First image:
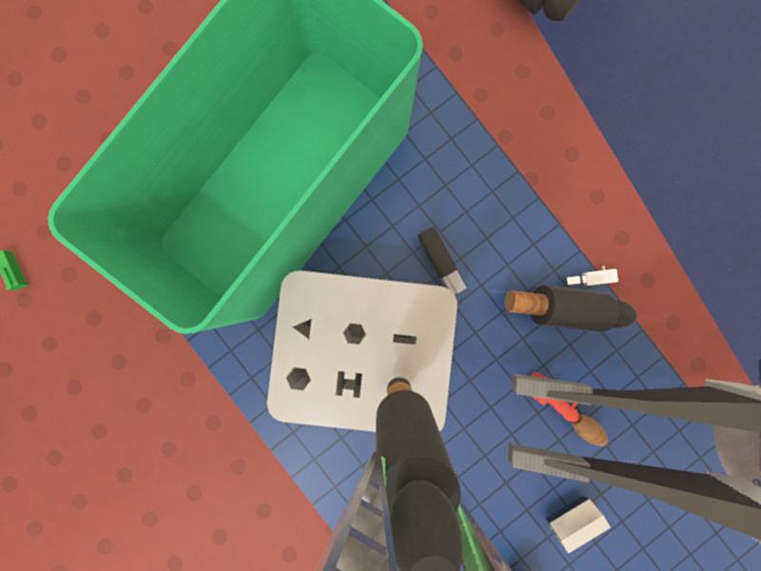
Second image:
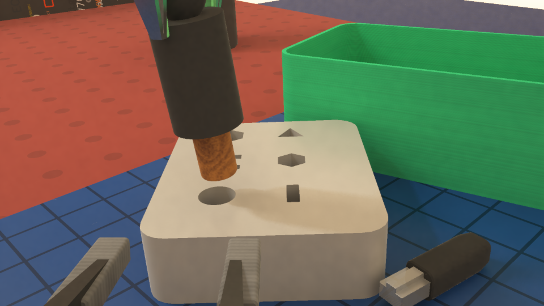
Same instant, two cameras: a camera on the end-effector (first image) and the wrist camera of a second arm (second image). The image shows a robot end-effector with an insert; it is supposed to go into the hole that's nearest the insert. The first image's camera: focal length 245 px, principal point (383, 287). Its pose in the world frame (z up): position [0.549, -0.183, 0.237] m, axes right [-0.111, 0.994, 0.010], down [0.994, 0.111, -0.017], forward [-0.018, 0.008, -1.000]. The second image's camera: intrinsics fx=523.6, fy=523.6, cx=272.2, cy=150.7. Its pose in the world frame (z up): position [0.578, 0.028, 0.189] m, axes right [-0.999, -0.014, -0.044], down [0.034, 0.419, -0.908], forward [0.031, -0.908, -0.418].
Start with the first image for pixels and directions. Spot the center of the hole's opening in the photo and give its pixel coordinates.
(399, 389)
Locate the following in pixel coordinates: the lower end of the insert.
(399, 393)
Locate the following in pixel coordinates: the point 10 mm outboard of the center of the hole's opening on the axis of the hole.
(400, 396)
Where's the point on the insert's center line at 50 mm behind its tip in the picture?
(412, 461)
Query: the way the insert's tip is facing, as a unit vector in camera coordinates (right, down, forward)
[-0.03, -0.09, 1.00]
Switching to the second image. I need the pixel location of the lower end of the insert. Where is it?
(219, 172)
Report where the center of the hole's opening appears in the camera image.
(216, 195)
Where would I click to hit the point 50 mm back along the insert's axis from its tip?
(193, 55)
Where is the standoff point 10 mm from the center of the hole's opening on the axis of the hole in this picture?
(214, 174)
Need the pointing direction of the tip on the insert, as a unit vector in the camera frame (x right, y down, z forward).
[0.15, 0.89, 0.44]
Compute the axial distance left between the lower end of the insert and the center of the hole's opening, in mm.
10.5 mm
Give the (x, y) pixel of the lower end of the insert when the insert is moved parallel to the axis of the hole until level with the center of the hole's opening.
(221, 194)
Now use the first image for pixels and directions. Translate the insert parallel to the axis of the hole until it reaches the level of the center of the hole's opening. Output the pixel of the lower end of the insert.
(398, 386)
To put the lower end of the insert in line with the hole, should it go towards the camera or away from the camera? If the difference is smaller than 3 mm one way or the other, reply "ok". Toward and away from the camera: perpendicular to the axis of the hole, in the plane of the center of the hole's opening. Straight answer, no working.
ok
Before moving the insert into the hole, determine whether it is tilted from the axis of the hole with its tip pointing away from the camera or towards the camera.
towards
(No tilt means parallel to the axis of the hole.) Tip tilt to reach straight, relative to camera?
6.3° away from the camera.
